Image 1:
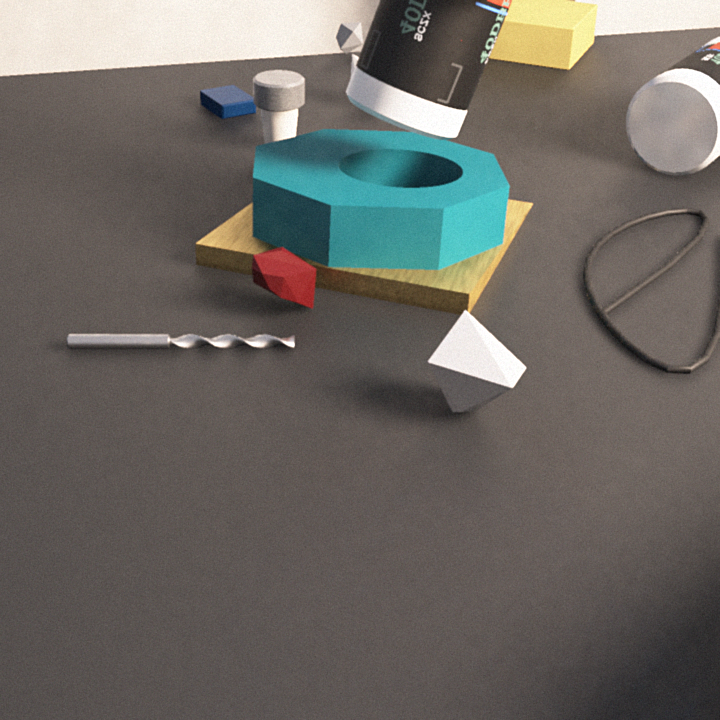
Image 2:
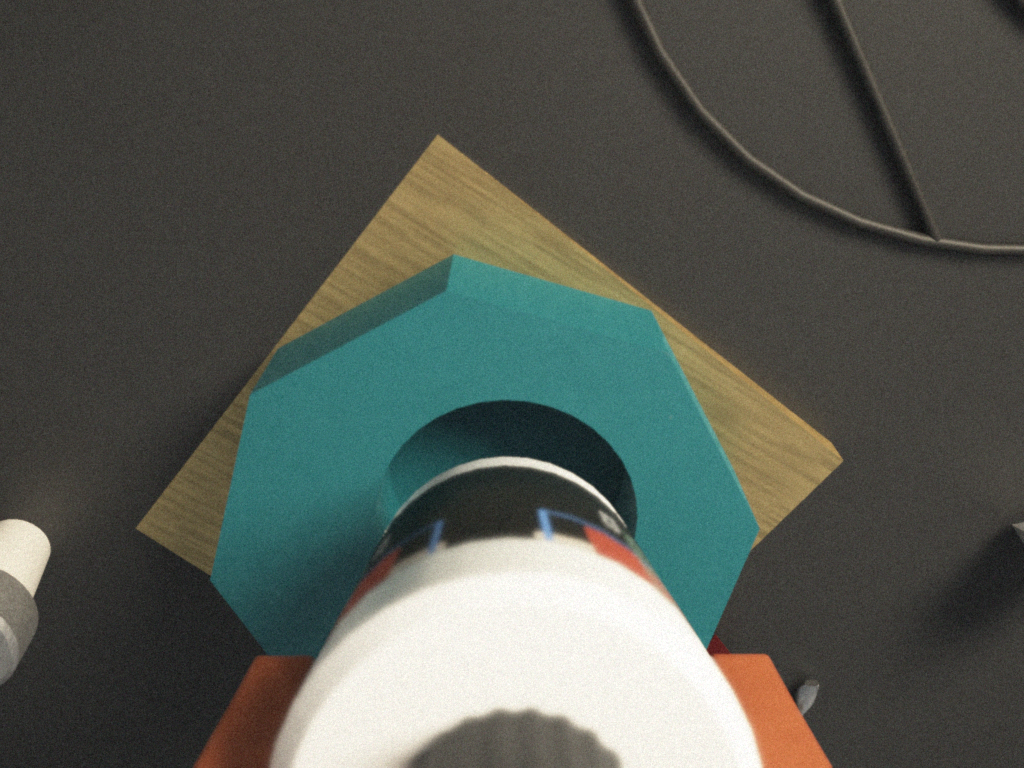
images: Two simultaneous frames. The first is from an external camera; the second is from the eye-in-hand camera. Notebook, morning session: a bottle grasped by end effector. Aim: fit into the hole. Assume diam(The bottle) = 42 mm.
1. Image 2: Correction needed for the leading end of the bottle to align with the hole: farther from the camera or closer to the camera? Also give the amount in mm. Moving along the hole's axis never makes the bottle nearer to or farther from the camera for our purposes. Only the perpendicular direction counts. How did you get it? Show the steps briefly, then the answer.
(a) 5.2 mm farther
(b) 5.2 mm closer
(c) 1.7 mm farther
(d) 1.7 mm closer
Image 2: leading end at [506, 587], hole at [506, 520]
Image 1: leading end at [399, 118], hole at [400, 167]
Let g be the gap along the axis, d the offset away from image 2's camera, and s the offset to the right in image 2
s ≈ 0.1 mm
In image 2 it looks 10.6 mm out along the axis: 0.5 g + 0.87 d = 10.6
In image 1 it looks 17.1 mm out along the axis: 0.95 g - 0.11 d - 0.28 s = 17.1
Solving: g = 18.2 mm, d = 1.7 mm
=> d
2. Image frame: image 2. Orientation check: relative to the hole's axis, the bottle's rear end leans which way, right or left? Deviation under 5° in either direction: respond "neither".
neither
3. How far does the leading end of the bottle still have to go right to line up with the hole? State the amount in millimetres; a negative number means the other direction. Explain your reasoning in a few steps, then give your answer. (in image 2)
Leading end at [506, 587], hole at [506, 520]
Gap along the axis ≈ 18.1 mm
Pushed straight in, it lands at [507, 529]
Its miss has a component of 0.5 px right
Scale that way ≈ 5.77 px/mm
Offset = 0.5 / 5.77 = 0.1 mm
=> -0.1
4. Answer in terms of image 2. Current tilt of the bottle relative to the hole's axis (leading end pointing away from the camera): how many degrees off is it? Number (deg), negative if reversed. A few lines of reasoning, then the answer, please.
If it were straight, the bottle would be seen about 33° from end-on
It's seen about 15° from end-on
Its rear end leans 33 - 15 = 18° closer to the camera, so its leading end points farther from the camera
=> +18
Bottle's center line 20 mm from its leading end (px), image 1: [420, 64]
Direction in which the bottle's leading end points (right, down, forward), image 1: [-0.36, 0.87, 0.34]
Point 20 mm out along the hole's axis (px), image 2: [506, 584]
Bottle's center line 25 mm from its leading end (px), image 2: [508, 635]
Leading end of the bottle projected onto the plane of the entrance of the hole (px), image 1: [396, 167]
